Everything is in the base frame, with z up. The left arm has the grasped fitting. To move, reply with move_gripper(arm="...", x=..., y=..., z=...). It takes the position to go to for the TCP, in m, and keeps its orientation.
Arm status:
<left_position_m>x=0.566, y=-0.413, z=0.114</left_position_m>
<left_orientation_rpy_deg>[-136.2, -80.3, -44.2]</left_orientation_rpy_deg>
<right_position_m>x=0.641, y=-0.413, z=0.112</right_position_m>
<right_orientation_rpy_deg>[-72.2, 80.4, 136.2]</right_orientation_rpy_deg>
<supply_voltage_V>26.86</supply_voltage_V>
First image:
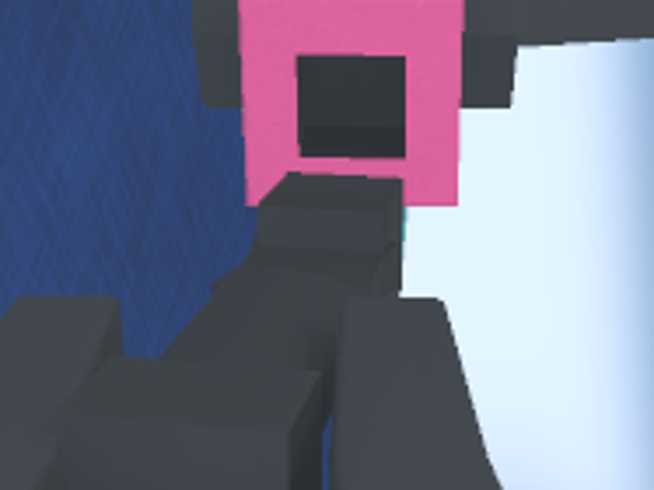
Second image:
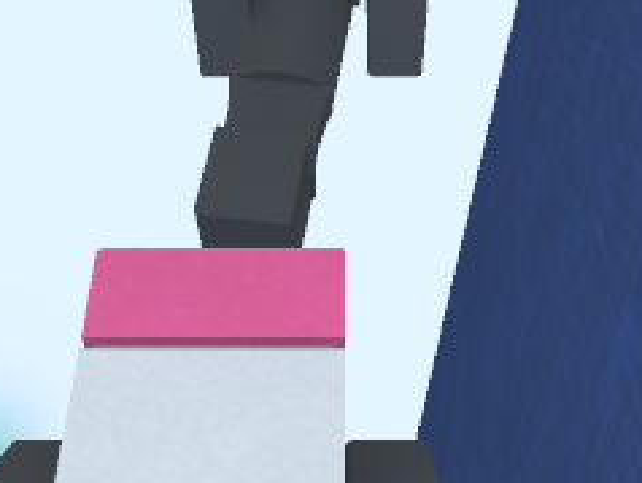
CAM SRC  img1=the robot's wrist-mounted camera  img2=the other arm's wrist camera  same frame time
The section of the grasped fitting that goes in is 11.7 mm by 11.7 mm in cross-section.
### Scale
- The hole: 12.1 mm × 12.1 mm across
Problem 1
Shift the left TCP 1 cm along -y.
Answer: move_gripper(arm="left", x=0.566, y=-0.423, z=0.114)
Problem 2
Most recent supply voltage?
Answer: 26.86 V
